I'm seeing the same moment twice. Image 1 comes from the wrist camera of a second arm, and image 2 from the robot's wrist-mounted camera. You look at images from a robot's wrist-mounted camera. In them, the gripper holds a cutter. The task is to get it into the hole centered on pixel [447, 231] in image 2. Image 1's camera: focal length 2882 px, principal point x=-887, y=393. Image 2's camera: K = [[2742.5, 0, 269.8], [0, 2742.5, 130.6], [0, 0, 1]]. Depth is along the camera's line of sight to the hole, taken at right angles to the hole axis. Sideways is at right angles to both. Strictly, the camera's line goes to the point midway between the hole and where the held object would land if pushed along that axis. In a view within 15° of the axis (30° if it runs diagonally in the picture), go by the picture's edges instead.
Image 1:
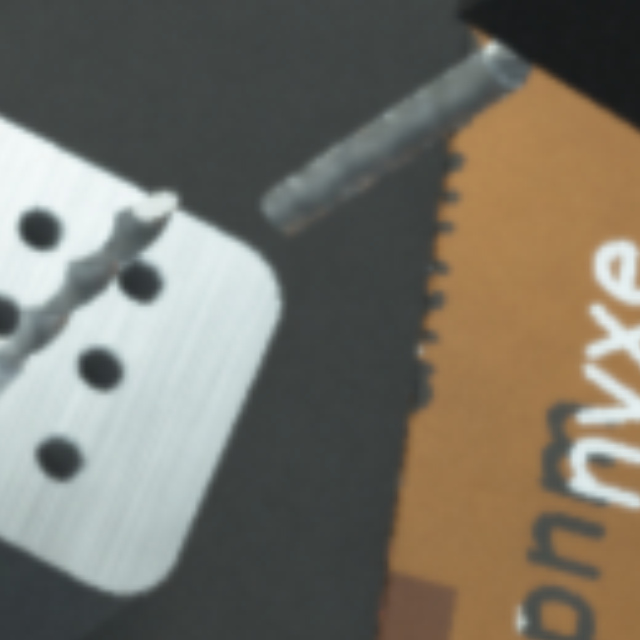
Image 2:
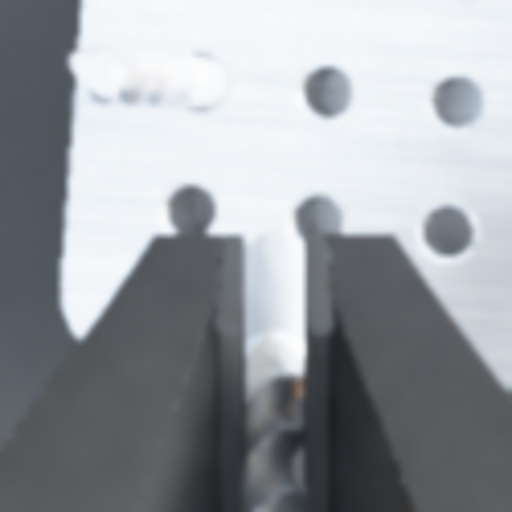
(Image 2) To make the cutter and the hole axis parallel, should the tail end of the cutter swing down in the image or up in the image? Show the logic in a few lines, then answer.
Leading end at x=274, y=256
50 mm back along its center line: x=275, y=464
If it were straight, that would be at x=163, y=300
The difference has a component of 164.9 px down in the image
At about 16.88 px/mm, that's 164.9 / 16.88 = 9.8 mm
Its tail end leans asin(9.8 / 50) = 11° that way, so its leading end points up in the image
So: up
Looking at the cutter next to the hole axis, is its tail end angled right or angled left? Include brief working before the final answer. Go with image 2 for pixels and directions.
Leading end at x=274, y=256
50 mm back along its center line: x=275, y=464
If it were straight, that would be at x=163, y=300
The difference has a component of 108.4 px right
At about 16.7 px/mm, that's 108.4 / 16.7 = 6.5 mm
Its tail end leans asin(6.5 / 50) = 7° that way, so its leading end points left
So: right
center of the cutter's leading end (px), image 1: x=280, y=213
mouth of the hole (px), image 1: x=141, y=280
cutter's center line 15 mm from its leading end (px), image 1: x=392, y=140
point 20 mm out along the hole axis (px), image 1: x=223, y=201
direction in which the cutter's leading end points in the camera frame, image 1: [-0.31, 0.38, 0.87]
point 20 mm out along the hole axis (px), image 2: x=430, y=242
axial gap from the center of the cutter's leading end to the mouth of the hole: 38.0 mm
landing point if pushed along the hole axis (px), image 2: x=328, y=234
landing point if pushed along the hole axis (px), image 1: x=115, y=365
